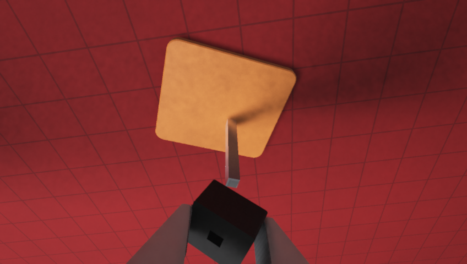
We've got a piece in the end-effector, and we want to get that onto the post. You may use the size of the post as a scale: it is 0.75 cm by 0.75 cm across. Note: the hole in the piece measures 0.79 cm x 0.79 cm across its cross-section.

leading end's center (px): (231, 213)
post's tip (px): (232, 184)
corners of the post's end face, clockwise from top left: (229, 179), (238, 181), (235, 187), (226, 186)
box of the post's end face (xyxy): [226, 179, 238, 187]
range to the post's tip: 15.8 cm
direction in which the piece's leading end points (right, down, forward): [0.43, -0.41, 0.80]
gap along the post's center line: 20.6 mm
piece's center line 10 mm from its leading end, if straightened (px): (232, 229)
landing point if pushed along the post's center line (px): (230, 185)
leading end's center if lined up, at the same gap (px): (233, 212)
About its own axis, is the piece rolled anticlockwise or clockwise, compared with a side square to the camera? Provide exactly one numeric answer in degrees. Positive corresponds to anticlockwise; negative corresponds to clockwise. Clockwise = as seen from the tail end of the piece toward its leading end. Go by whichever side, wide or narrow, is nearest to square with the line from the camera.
5.7
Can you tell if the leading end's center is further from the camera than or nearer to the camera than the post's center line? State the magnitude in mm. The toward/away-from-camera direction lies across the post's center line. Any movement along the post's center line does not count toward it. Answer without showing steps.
further, 1.4 mm
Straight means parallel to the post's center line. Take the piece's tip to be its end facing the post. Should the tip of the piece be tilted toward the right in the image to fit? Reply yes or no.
no
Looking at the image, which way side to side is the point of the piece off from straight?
Right
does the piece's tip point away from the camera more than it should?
yes
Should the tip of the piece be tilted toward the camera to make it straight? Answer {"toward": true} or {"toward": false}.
{"toward": true}
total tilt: 28.5°
